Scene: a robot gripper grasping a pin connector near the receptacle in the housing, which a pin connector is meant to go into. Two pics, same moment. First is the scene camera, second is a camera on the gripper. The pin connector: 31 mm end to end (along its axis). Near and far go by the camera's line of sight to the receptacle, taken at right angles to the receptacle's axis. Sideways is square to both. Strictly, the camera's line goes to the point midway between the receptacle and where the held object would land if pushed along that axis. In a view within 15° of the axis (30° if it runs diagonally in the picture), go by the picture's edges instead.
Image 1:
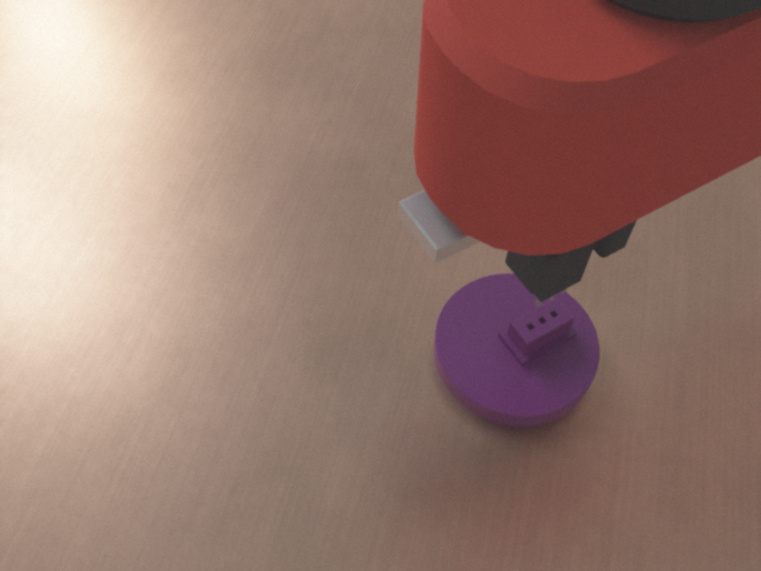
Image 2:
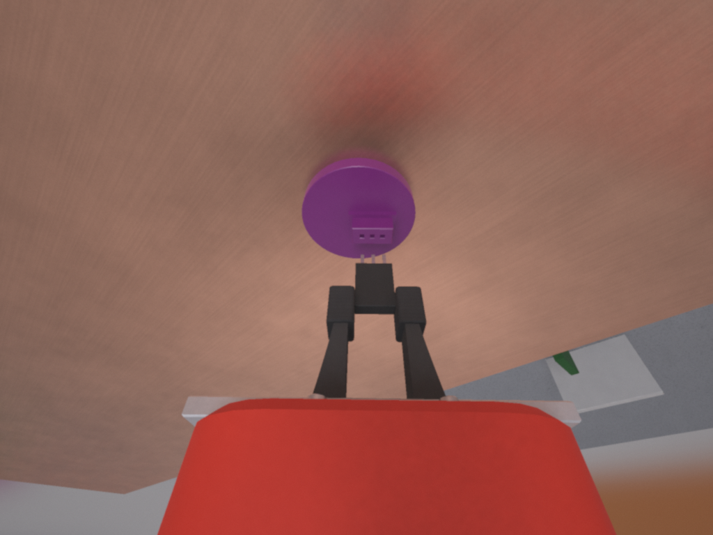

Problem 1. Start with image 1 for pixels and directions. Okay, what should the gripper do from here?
It's lined up and straight, so slide it straight in.
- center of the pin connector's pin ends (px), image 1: (550, 298)
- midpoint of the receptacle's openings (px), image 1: (542, 320)
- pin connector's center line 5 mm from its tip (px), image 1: (553, 289)
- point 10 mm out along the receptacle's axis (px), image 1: (548, 304)
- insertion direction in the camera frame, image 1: [-0.02, 0.57, 0.82]
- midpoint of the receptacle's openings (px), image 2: (372, 236)
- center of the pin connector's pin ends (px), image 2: (373, 255)
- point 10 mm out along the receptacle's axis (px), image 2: (372, 250)
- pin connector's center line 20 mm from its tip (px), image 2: (374, 288)
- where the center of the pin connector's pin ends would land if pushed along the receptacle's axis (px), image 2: (372, 236)
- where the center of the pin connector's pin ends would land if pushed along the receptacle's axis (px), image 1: (542, 319)
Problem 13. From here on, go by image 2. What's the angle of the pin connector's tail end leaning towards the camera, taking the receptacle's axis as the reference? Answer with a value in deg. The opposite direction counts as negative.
0
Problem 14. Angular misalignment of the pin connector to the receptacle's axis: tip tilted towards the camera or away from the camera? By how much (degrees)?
0°
